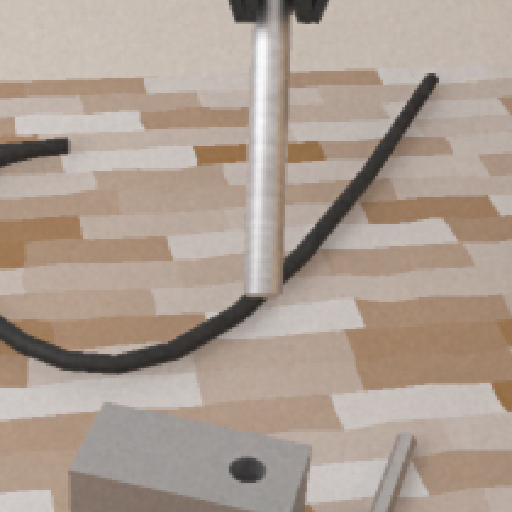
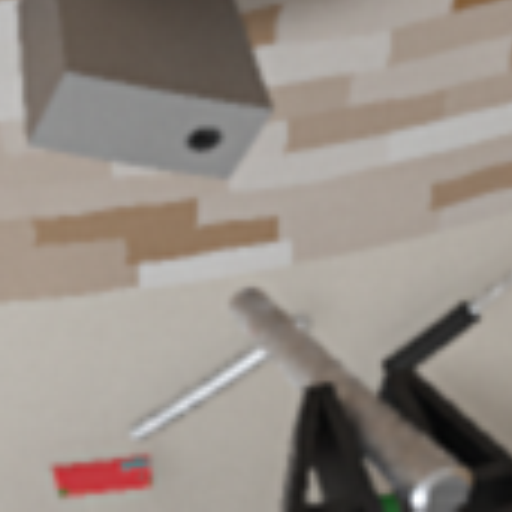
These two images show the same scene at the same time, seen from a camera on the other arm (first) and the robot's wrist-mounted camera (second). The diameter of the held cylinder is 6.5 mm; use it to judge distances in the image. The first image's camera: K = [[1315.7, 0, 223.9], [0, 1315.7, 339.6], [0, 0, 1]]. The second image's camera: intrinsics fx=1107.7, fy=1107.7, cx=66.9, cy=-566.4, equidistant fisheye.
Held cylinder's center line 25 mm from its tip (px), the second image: (294, 351)
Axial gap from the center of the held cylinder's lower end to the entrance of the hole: 4.02 cm
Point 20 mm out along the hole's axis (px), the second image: (224, 214)
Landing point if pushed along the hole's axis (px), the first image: (248, 473)
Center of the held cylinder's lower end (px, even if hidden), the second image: (247, 303)
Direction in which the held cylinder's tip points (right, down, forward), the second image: [-0.12, 0.44, 0.89]
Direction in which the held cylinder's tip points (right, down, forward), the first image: [-0.03, 1.00, 0.05]

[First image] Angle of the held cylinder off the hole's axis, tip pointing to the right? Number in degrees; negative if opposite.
2.6

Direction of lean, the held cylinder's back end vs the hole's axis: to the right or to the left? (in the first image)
Left
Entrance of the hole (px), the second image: (203, 139)
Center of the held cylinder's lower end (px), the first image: (262, 297)
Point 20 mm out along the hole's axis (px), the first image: (254, 387)

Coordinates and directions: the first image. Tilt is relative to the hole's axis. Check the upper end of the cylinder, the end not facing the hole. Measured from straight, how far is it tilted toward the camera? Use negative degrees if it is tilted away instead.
-34.9°

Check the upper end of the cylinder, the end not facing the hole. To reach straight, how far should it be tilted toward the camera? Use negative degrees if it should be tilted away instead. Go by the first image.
34.9°
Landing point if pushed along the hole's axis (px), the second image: (203, 143)
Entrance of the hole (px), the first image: (247, 470)
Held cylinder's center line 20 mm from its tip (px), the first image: (266, 176)
